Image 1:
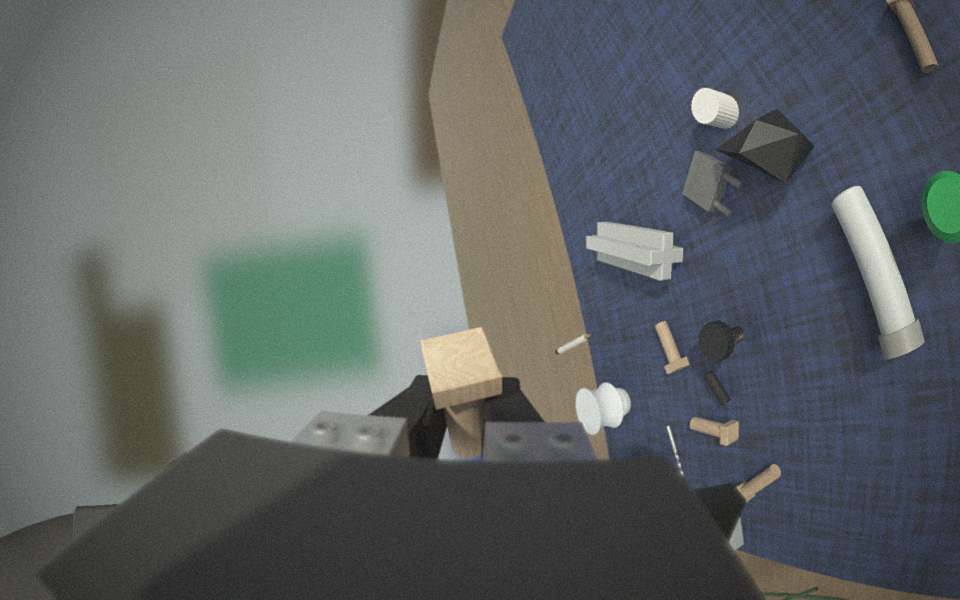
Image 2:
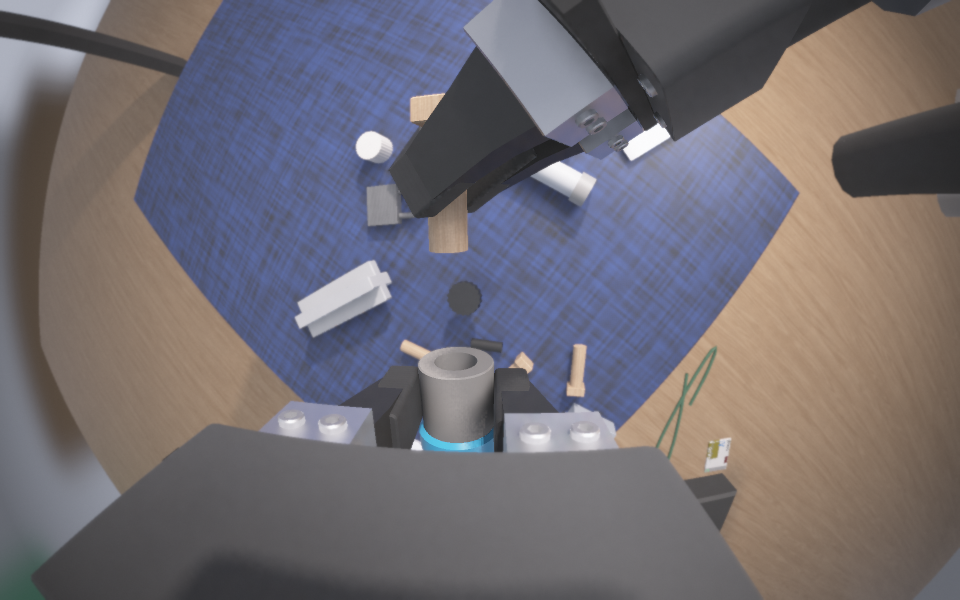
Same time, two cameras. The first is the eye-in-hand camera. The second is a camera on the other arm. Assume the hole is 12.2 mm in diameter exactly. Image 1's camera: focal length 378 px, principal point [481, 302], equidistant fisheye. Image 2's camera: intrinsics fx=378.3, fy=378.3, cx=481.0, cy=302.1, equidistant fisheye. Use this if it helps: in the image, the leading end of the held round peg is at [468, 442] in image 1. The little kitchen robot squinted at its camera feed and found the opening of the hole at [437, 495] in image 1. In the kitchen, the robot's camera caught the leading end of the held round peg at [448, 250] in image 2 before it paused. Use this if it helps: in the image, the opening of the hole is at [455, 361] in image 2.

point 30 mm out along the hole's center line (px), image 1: [426, 467]
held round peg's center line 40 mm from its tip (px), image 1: [460, 370]
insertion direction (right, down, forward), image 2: [0.01, 0.96, 0.28]
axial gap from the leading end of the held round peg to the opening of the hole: 28.9 mm
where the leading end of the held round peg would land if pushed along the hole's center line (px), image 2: [452, 339]
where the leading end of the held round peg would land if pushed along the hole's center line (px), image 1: [472, 473]
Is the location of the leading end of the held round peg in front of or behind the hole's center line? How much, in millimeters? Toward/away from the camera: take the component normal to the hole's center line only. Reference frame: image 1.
behind, 5.8 mm
